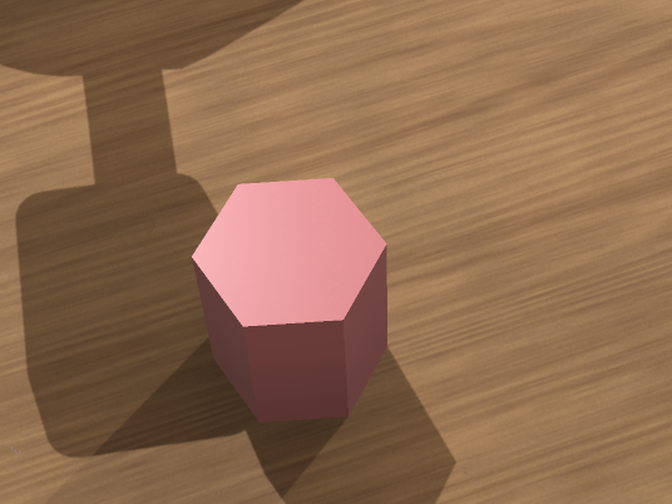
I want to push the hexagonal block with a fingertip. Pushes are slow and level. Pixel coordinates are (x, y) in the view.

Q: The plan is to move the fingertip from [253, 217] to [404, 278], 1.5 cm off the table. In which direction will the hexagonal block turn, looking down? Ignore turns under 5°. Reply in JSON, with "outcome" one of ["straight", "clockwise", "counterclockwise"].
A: {"outcome": "clockwise"}
